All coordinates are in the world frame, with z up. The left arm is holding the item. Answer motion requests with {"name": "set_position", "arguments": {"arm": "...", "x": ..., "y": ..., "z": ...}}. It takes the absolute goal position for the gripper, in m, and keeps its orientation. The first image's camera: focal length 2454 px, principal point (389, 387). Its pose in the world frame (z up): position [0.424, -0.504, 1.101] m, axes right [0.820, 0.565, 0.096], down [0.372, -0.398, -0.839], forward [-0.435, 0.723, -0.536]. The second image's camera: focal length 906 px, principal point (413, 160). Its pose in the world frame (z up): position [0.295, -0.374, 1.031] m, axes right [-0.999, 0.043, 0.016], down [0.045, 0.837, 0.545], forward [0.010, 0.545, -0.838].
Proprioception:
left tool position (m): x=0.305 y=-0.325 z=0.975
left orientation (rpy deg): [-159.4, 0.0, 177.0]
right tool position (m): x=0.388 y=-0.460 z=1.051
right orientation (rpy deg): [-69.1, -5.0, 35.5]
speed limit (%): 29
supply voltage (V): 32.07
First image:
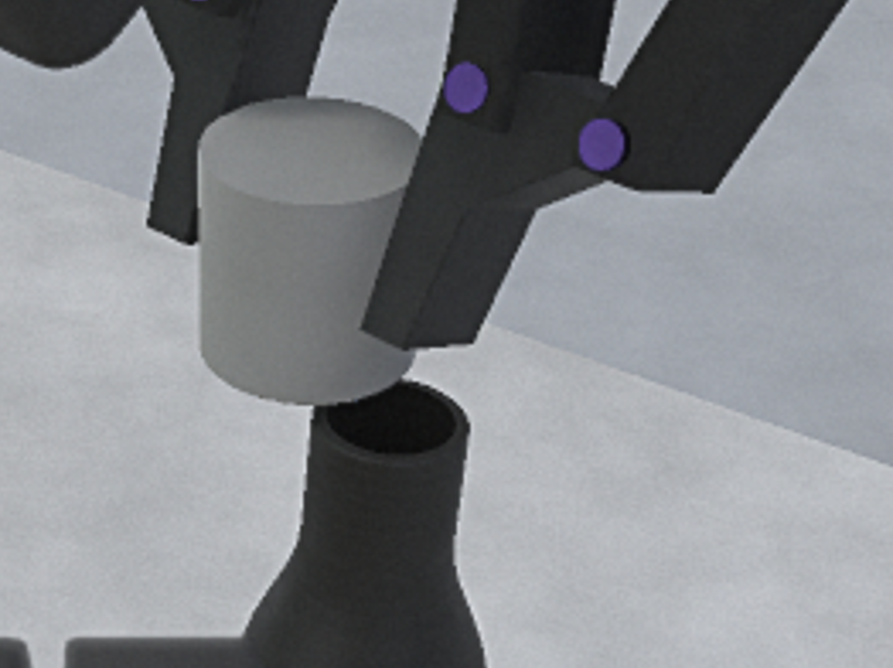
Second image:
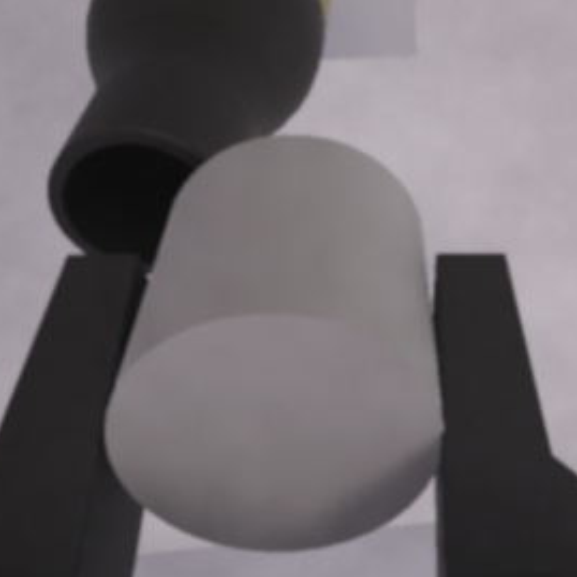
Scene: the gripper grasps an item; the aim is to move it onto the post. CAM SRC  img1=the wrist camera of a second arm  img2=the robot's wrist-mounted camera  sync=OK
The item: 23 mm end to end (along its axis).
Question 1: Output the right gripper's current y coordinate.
-0.460 m

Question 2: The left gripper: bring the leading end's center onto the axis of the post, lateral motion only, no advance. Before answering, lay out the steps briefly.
Now at x=0.305 y=-0.325 z=0.975
Move by x=0.013 y=-0.004 z=0.000
x: 0.305 + 0.013 = 0.318
y: -0.325 - 0.004 = -0.329
z: 0.975 + 0.000 = 0.975
Answer: {"name": "set_position", "arguments": {"arm": "left", "x": 0.318, "y": -0.329, "z": 0.975}}
